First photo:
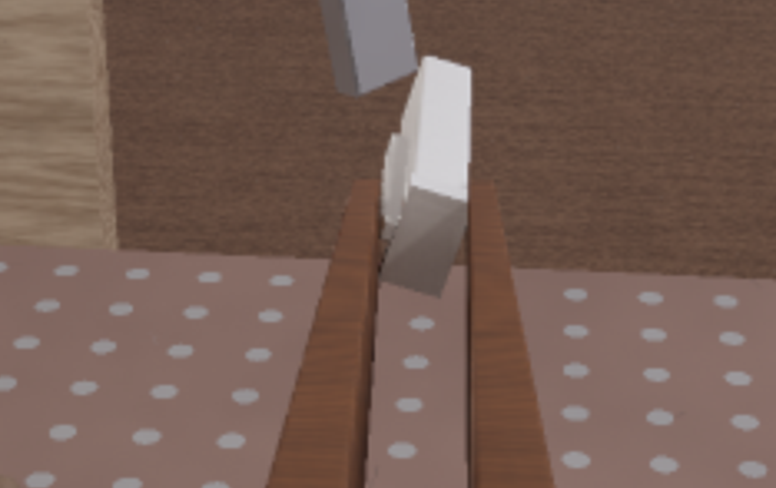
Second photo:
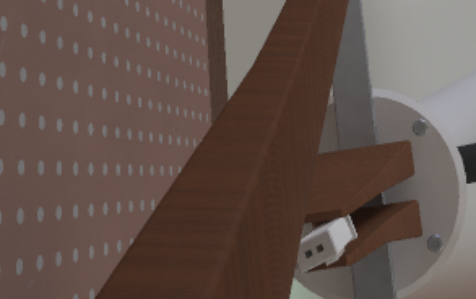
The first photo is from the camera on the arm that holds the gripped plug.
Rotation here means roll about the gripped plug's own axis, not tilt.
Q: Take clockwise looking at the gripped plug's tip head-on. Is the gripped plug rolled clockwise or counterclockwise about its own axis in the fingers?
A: counterclockwise
